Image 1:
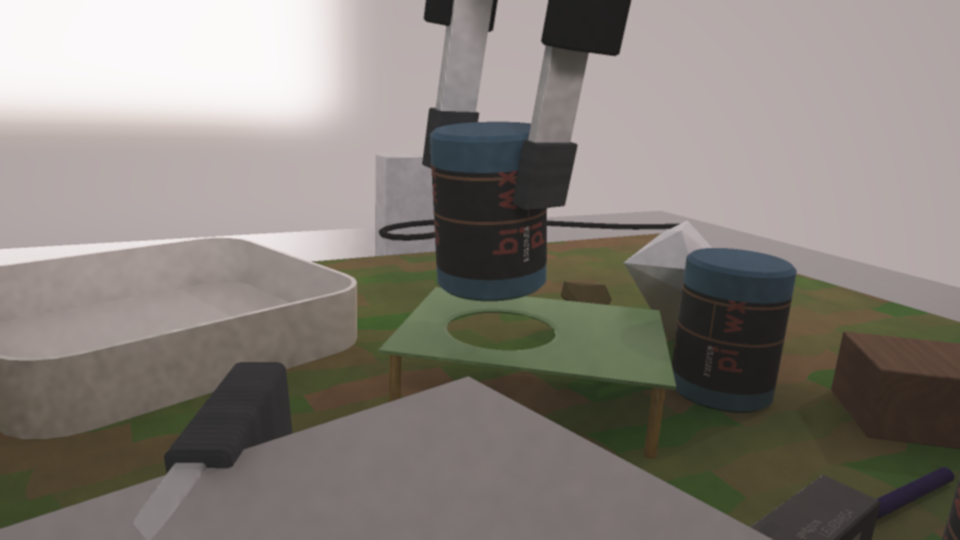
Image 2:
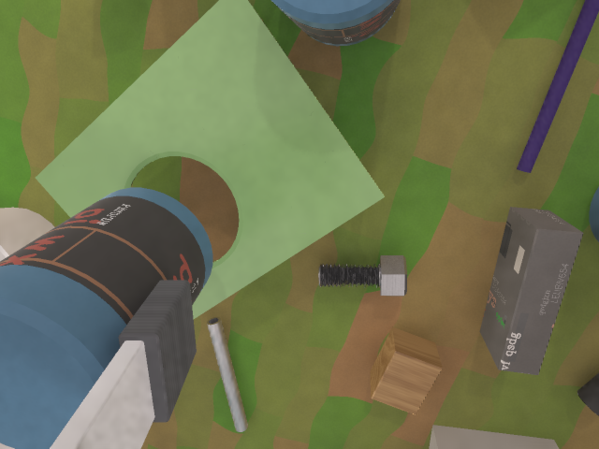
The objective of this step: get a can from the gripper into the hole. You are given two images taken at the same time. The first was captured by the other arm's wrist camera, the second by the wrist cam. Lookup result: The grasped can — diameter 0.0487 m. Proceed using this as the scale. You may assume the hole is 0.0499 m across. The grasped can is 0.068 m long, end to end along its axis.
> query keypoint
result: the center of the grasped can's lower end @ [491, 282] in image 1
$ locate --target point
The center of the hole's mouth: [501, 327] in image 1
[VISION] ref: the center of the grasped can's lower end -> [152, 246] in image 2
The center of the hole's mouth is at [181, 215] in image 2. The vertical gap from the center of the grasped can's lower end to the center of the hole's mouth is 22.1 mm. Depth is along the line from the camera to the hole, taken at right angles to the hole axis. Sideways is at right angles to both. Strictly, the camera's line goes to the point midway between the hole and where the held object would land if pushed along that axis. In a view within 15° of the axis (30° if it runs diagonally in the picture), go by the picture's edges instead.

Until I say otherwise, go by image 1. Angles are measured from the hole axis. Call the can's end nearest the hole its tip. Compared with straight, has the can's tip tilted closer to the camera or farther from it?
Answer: Farther from the camera.
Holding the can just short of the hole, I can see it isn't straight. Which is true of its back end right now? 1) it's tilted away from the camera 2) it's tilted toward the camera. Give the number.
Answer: 2
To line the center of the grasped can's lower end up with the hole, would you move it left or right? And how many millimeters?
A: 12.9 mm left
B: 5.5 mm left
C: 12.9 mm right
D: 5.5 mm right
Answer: D
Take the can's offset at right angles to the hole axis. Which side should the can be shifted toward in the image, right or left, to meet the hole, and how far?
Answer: Right, 5.5 mm
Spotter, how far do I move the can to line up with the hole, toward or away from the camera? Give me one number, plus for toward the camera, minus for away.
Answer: -2.3 mm
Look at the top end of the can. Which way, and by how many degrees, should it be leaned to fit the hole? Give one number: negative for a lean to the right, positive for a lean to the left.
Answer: -4°
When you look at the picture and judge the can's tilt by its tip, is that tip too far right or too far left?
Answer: The tip is too far right.
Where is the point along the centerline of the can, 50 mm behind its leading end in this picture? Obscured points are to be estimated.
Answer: [489, 171]
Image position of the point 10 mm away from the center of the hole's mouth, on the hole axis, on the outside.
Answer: [502, 307]
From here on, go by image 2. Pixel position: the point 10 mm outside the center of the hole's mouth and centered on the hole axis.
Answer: [171, 222]
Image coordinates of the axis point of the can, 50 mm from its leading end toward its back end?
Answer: [63, 335]
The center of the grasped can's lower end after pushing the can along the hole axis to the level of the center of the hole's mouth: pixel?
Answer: [178, 227]
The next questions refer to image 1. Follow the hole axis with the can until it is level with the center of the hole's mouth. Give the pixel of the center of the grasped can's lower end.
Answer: [489, 328]
